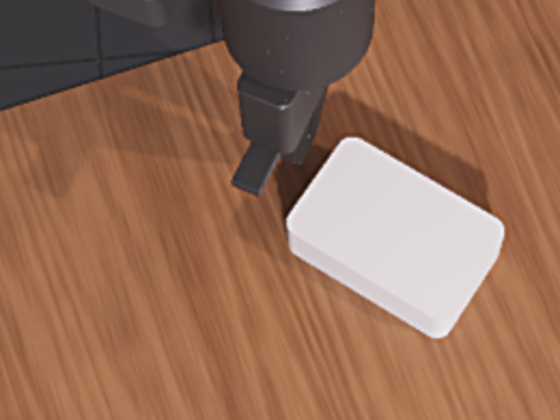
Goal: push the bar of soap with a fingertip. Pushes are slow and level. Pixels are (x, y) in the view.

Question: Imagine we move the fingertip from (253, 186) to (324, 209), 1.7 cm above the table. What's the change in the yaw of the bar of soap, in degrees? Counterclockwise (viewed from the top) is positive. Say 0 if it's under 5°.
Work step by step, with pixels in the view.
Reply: In the view, it goes mostly right.
The center of mass is at (394, 236).
The push's line passes through the center of mass.
Pushing right, through the center of mass, slides it with almost no turn.
Answer: 0
